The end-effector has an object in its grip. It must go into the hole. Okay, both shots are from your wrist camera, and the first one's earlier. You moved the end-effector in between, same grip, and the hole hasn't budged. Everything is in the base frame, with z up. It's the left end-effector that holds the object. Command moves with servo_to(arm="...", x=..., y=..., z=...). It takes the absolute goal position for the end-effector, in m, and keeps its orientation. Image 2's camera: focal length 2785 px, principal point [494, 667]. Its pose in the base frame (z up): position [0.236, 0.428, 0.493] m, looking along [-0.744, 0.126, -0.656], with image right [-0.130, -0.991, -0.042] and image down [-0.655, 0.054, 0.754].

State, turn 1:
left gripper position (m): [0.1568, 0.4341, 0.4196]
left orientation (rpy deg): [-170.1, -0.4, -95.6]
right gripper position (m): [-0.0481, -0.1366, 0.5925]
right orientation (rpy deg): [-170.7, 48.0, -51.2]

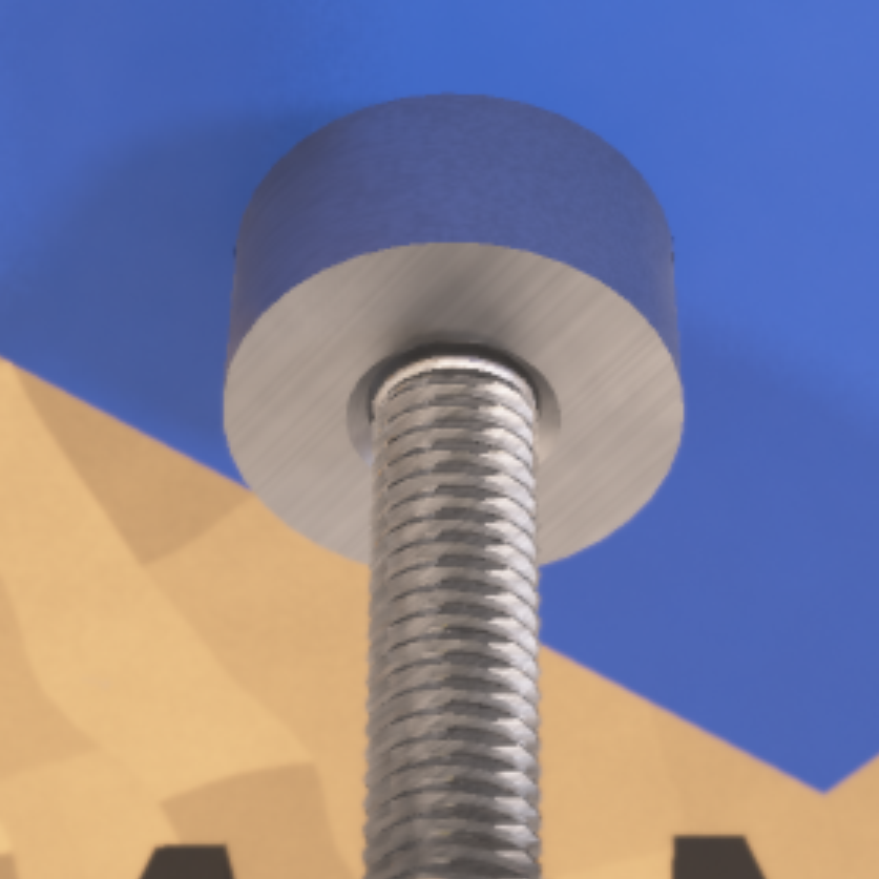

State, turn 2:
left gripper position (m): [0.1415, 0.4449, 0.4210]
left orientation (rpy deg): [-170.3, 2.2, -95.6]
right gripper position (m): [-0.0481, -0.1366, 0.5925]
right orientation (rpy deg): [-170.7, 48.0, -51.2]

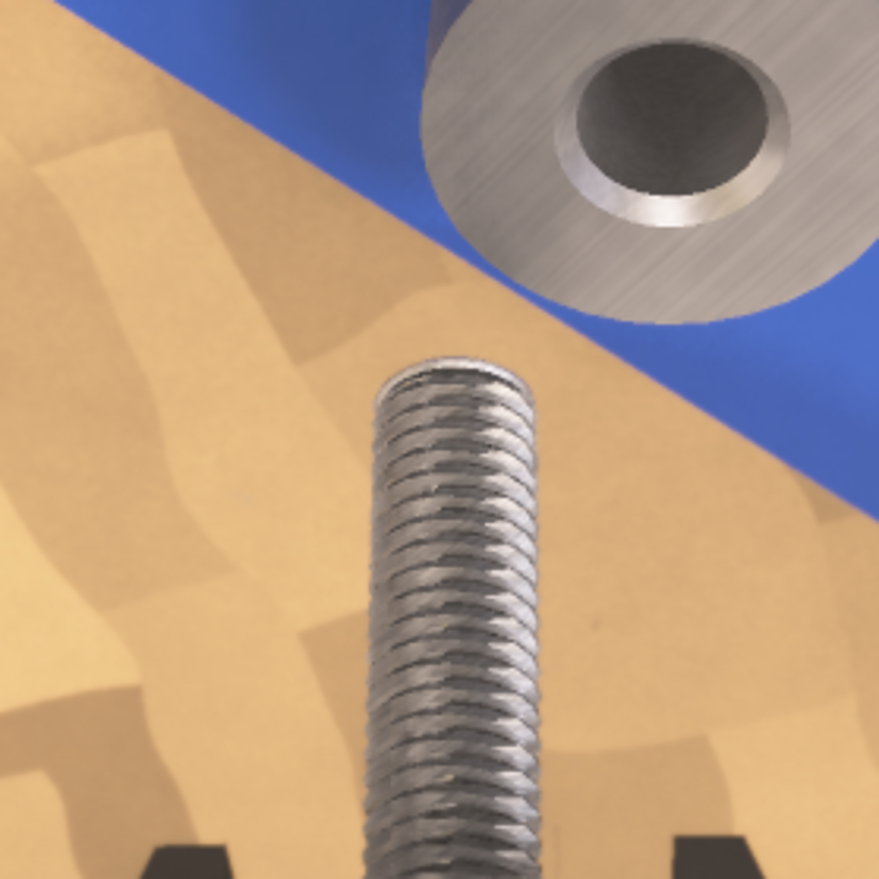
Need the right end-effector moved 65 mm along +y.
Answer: servo_to(arm="right", x=-0.0481, y=-0.0716, z=0.5925)

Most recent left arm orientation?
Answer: [-170.3, 2.2, -95.6]
